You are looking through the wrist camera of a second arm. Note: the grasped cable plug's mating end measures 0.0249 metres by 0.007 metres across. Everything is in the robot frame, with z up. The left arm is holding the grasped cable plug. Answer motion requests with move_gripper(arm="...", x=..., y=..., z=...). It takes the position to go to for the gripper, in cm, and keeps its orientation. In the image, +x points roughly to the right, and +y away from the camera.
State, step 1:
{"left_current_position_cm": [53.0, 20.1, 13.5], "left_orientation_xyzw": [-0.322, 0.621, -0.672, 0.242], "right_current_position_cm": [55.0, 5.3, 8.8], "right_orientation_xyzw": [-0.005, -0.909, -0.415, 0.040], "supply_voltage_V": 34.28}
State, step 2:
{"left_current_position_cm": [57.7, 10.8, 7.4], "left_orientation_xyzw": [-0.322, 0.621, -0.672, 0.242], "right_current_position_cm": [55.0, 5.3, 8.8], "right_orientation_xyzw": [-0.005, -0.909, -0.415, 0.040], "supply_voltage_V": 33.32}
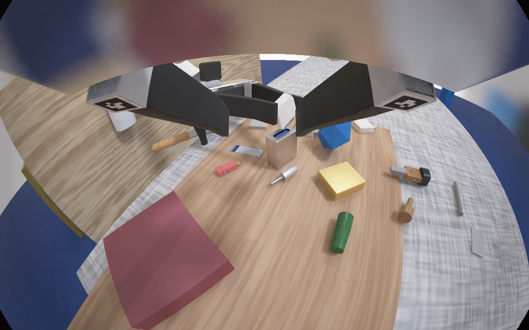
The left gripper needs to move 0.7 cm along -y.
move_gripper(arm="left", x=57.7, y=10.1, z=7.4)
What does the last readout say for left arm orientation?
[-0.322, 0.621, -0.672, 0.242]
